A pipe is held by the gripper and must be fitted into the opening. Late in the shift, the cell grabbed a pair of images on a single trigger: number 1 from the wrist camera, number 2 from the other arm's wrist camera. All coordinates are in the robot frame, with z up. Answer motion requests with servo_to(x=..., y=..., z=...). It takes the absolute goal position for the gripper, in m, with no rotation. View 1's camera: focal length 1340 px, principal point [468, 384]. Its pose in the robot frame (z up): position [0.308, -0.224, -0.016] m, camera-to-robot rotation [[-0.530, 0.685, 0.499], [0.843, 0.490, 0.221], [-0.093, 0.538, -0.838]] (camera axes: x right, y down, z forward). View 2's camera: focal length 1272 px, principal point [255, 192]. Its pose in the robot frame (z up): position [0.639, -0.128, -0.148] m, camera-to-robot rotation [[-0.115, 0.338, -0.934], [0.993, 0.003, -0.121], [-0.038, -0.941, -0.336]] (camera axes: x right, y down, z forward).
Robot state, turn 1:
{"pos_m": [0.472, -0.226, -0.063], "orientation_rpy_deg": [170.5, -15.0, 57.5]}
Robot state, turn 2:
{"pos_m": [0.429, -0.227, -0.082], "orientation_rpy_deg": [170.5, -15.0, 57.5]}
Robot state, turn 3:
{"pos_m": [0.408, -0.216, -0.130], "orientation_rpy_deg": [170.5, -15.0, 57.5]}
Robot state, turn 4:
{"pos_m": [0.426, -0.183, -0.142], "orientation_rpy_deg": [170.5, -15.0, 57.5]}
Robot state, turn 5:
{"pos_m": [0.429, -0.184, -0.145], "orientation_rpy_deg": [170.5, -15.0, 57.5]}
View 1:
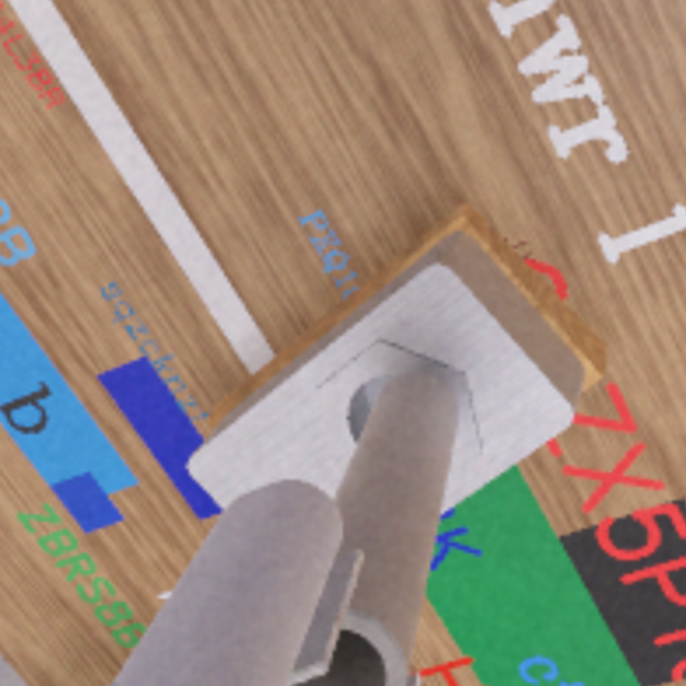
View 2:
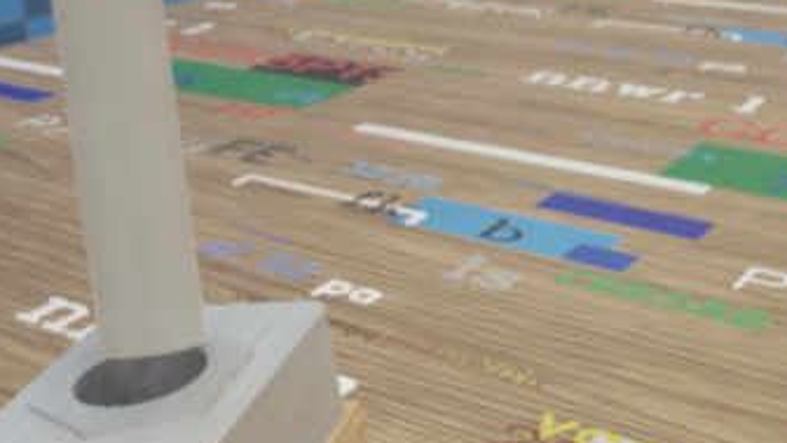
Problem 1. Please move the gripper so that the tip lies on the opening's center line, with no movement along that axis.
servo_to(x=0.434, y=-0.186, z=-0.145)

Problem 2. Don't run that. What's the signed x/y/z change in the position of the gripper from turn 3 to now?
[0.021, 0.032, -0.015]
